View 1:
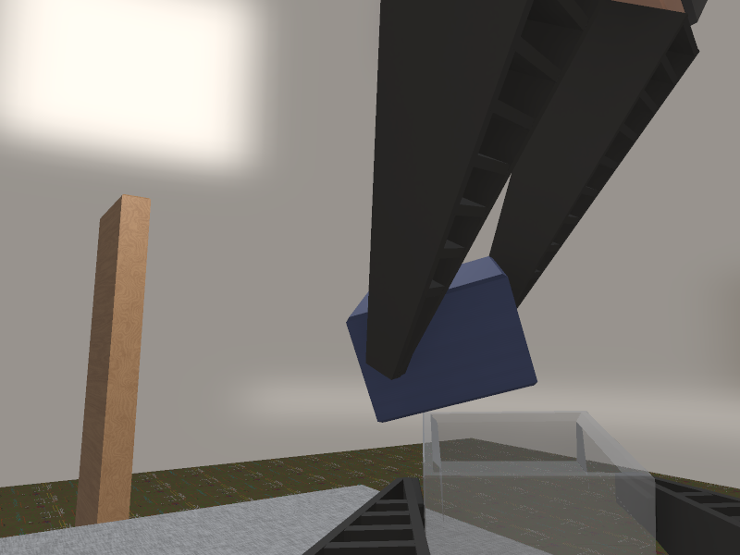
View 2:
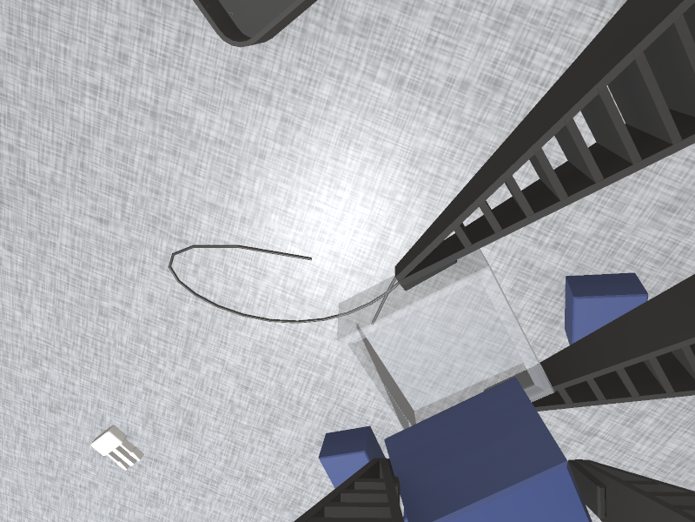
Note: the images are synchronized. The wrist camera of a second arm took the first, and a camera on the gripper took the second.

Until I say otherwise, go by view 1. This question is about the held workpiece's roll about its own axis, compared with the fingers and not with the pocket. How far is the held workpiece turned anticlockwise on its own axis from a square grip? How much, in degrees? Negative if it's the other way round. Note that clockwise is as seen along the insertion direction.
26
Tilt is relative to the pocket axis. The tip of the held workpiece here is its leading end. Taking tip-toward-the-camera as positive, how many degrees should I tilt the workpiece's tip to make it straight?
6 degrees
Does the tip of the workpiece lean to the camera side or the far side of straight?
It leans to the far side, by 6°.
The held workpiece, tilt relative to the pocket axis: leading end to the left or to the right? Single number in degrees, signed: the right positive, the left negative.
14
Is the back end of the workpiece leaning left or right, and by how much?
Left, 14°
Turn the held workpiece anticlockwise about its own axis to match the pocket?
Yes
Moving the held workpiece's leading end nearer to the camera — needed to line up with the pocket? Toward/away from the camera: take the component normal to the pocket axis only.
Yes
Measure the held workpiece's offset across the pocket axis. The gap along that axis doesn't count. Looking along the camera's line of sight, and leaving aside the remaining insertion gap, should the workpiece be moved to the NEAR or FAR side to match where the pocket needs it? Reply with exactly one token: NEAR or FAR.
NEAR
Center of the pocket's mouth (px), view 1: x=517, y=438
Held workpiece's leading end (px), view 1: x=454, y=379
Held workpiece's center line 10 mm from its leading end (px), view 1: x=444, y=343
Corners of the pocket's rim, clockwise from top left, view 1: x=437, y=415, x=576, y=414, x=626, y=468, x=441, y=468
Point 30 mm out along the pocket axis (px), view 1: x=514, y=323
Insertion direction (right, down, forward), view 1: [0.04, 1.00, 0.05]
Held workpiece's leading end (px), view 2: x=469, y=442
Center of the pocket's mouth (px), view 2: x=448, y=367
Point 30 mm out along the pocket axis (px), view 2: x=467, y=438
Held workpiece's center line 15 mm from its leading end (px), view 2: x=491, y=490
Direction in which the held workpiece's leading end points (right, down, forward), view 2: [-0.18, -0.55, 0.82]
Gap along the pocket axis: 15.0 mm
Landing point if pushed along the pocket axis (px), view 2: x=460, y=408
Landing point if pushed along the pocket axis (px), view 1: x=456, y=434
